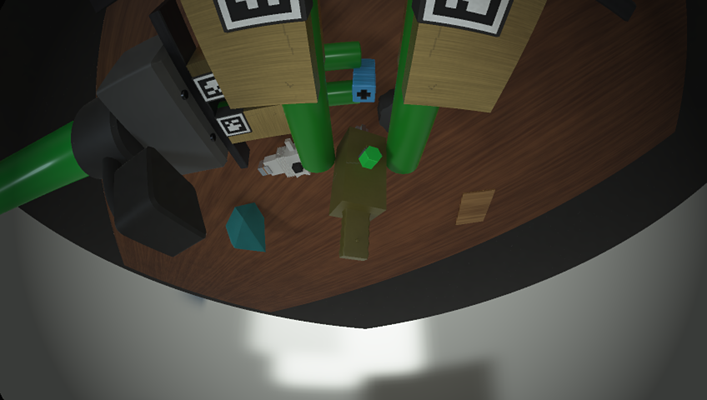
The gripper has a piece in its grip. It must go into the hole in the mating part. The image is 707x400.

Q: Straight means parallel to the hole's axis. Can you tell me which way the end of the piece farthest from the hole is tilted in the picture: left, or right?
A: Left
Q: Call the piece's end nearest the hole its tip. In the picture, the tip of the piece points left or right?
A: right
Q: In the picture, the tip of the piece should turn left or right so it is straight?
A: left
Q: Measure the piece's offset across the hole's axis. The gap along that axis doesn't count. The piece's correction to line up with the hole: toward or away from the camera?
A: Away
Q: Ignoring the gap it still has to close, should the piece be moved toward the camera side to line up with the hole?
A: No
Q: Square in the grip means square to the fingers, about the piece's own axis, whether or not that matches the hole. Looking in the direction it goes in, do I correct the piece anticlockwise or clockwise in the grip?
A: anticlockwise
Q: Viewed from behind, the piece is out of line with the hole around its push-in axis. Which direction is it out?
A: Clockwise
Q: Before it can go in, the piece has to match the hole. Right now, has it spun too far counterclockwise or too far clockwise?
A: clockwise
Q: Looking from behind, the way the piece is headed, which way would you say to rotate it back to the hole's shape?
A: Counterclockwise.
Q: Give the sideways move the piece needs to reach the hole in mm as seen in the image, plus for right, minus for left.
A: +0.7 mm
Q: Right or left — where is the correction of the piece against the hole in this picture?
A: Right
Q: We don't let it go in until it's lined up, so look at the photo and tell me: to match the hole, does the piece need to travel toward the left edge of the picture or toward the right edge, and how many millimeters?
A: Toward the right edge, 0.7 mm
